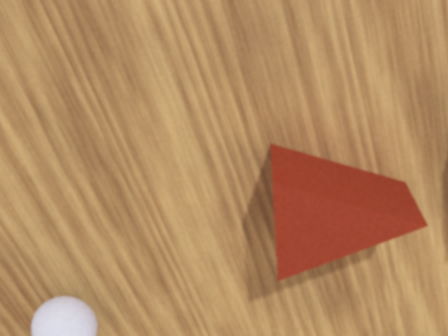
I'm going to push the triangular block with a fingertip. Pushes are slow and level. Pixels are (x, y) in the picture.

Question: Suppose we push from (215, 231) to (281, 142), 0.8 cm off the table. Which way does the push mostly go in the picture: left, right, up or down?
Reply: up

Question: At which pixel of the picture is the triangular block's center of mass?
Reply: (320, 208)

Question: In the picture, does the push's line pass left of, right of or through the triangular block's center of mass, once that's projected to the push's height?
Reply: Left of it

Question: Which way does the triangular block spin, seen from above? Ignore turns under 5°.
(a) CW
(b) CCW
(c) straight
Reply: a
